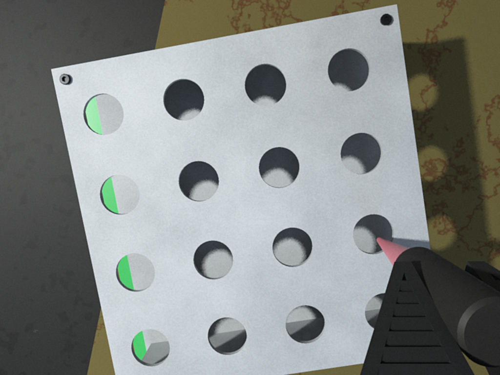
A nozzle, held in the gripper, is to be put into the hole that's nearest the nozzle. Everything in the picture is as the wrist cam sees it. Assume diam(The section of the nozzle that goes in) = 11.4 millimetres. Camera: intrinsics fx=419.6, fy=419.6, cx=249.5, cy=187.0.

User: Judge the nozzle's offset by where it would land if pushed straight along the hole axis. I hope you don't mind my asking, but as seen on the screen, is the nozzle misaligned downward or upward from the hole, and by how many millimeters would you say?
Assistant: Downward, 1.2 mm

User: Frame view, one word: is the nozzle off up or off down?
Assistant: down
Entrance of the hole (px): [373, 234]
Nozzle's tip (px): [379, 239]
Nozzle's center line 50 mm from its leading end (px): [423, 275]
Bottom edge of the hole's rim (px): [372, 254]
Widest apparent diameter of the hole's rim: 41 px
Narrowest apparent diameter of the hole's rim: 40 px
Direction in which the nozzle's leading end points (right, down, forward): [0.03, -0.09, 1.00]
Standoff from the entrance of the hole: 5.9 mm
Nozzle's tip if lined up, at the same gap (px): [377, 237]
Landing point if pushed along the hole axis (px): [375, 236]
